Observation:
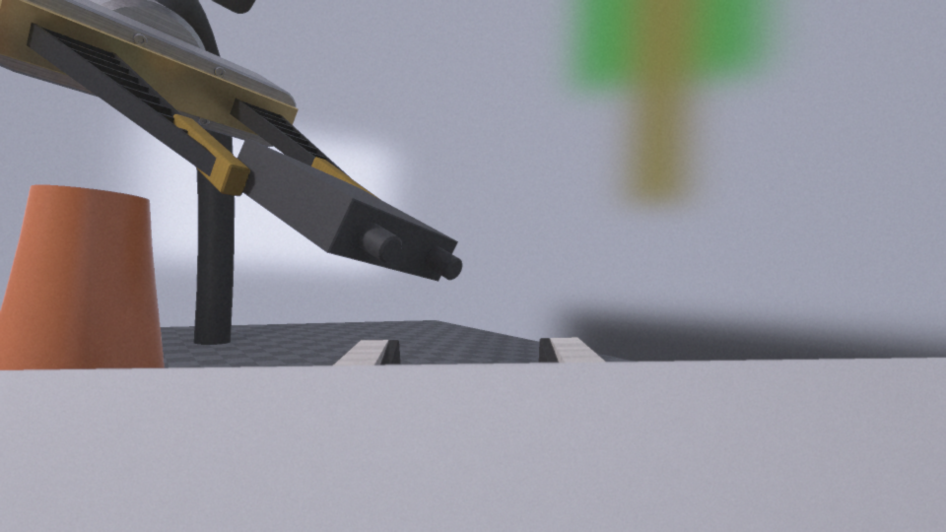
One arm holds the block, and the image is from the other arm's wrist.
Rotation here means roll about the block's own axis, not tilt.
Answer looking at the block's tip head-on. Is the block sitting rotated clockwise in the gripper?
Yes
